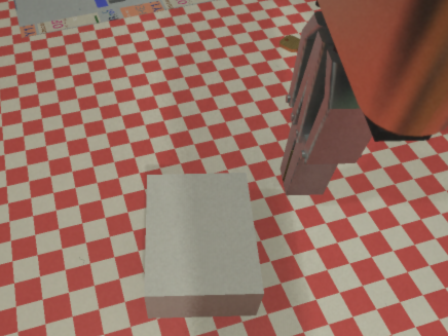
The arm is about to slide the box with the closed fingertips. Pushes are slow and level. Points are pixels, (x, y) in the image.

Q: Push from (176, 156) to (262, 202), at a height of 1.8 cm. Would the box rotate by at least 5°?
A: Yes
